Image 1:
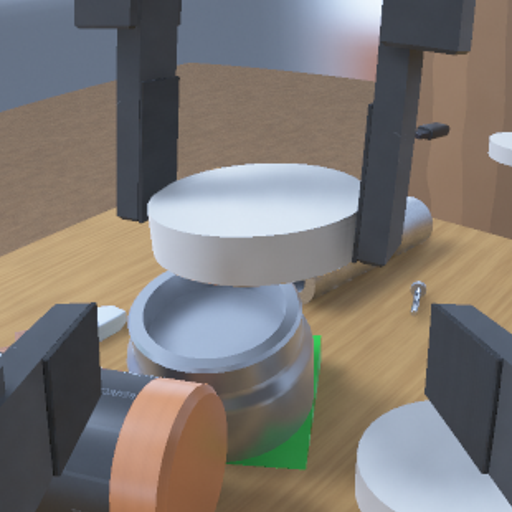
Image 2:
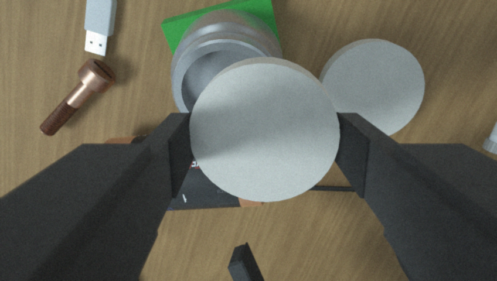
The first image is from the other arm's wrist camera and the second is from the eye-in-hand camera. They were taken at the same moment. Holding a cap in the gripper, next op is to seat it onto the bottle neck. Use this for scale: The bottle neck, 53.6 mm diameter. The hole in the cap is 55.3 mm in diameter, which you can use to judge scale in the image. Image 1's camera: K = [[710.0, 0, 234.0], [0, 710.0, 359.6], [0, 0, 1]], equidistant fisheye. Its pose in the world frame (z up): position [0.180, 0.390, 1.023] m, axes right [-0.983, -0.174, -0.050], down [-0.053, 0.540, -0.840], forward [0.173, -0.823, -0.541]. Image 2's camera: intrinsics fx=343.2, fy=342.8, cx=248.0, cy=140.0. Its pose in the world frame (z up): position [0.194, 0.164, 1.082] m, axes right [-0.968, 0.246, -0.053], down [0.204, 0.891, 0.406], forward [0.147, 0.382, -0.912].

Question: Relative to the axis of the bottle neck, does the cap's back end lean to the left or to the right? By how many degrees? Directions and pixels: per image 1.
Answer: right, 1°
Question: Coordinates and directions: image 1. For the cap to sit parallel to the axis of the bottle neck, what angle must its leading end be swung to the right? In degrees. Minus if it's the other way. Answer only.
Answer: 1
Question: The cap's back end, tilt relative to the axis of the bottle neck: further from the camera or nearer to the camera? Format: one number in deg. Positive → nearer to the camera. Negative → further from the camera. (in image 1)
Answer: -13
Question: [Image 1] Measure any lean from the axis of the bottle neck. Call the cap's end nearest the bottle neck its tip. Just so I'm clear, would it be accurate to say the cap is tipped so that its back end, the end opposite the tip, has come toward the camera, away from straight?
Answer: No
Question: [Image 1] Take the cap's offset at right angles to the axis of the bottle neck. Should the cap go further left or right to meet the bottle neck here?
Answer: left
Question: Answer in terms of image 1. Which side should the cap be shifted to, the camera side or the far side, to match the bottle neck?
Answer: The far side, 8.0 mm.
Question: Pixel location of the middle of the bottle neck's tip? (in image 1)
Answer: [213, 307]
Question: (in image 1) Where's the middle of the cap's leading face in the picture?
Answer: [260, 239]
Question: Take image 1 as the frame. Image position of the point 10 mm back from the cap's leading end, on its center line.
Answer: [258, 204]
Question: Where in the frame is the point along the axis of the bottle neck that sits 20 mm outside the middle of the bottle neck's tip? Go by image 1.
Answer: [206, 254]
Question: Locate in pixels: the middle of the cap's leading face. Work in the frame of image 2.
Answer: [264, 126]
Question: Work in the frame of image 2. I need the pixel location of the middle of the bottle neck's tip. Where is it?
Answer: [226, 93]
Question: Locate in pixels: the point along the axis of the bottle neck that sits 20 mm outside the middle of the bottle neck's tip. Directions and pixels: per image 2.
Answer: [224, 115]
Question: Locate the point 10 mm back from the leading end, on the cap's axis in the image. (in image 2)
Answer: [263, 136]
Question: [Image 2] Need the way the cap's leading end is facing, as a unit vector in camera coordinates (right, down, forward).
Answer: [0.08, -0.41, 0.91]
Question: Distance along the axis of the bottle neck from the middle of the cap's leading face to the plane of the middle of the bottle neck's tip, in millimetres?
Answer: 29.0 mm
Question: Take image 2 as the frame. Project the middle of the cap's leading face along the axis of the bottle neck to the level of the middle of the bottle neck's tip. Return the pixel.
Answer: [262, 93]
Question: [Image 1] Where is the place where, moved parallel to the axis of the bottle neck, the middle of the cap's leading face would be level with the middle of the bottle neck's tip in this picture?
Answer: [266, 319]
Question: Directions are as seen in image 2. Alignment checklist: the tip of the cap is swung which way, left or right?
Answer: right
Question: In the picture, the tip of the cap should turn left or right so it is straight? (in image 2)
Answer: left
